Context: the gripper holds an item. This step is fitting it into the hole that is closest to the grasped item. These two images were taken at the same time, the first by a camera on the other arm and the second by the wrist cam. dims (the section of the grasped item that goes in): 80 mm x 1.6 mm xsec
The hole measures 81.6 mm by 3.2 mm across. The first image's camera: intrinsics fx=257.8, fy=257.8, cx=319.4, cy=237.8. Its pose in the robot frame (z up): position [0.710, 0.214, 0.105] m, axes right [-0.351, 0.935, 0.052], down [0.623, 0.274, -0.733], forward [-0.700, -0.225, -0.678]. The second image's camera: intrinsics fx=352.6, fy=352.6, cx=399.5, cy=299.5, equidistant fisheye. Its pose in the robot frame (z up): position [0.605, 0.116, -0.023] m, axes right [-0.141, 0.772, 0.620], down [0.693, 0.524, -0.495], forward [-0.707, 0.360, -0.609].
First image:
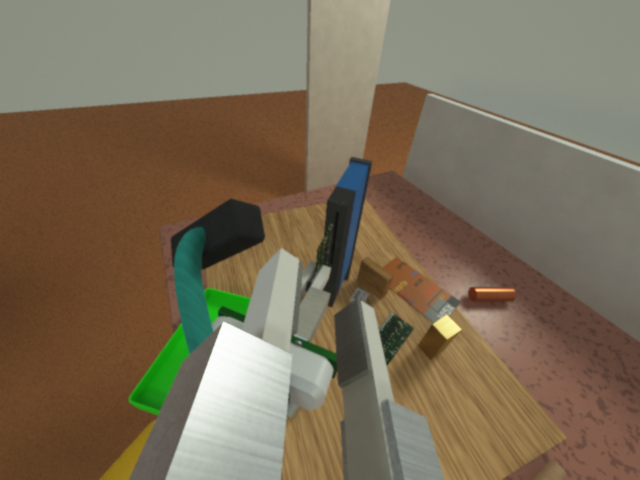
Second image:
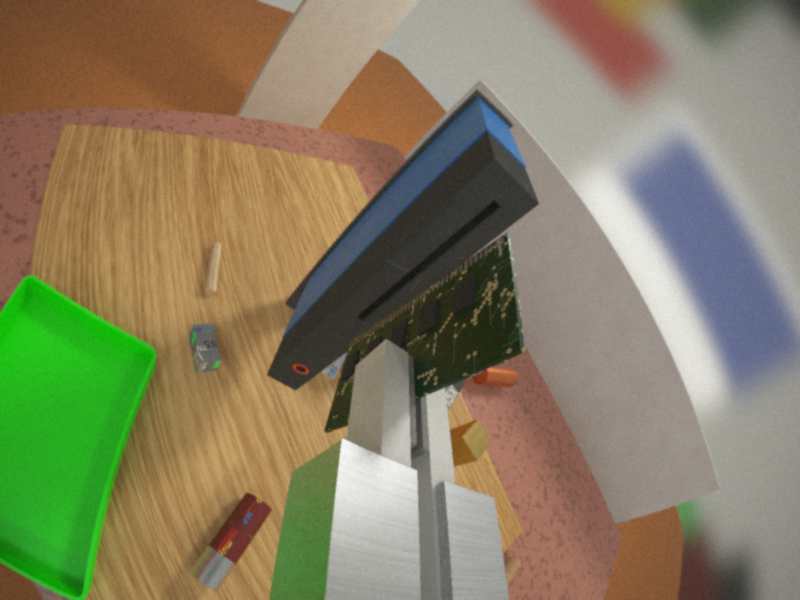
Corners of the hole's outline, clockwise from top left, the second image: (356, 317), (493, 202), (499, 208), (362, 321)
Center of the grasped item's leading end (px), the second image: (415, 298)
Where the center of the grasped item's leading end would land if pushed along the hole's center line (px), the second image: (420, 266)
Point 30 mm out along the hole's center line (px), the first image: (325, 258)

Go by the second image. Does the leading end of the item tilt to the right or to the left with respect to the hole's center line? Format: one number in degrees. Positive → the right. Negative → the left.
+0.4
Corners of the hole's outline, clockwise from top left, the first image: (335, 212), (338, 213), (332, 264), (329, 264)
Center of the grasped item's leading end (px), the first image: (328, 249)
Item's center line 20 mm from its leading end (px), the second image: (407, 344)
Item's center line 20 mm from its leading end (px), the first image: (322, 262)
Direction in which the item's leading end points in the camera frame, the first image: [0.34, -0.65, 0.68]
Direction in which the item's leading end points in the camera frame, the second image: [0.15, -0.71, 0.69]

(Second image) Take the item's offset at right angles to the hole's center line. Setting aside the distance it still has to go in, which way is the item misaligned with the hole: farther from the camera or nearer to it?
Nearer

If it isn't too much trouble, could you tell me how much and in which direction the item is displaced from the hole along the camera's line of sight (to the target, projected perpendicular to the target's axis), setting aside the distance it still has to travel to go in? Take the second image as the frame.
2.3 mm toward the camera
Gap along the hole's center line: 17.4 mm

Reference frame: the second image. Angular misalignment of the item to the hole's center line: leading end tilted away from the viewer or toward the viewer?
Toward
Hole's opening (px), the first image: (333, 241)
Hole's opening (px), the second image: (417, 271)
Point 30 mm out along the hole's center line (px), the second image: (407, 330)

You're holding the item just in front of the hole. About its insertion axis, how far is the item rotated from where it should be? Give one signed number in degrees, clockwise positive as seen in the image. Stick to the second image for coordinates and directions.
+1.7°

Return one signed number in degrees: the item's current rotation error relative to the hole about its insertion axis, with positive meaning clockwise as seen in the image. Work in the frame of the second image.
1.7
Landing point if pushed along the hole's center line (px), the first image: (333, 239)
